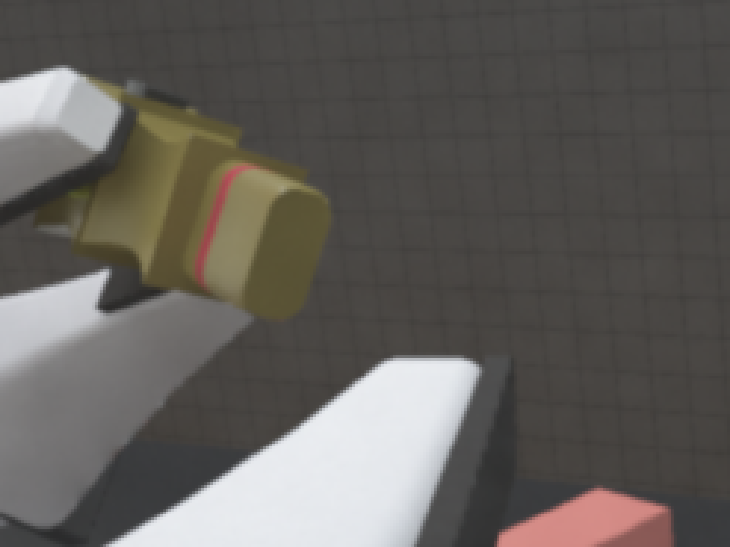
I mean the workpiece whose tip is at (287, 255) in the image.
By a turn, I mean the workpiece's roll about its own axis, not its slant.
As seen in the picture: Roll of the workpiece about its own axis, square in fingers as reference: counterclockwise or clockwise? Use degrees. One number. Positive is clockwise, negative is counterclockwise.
-17
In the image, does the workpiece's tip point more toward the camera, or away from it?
toward
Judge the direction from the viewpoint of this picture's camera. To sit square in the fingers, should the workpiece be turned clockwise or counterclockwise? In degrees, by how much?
clockwise, 17°
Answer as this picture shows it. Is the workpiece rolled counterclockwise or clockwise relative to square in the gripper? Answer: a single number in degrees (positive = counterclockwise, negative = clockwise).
17
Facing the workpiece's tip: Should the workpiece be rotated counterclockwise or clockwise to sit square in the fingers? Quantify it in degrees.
clockwise, 17°
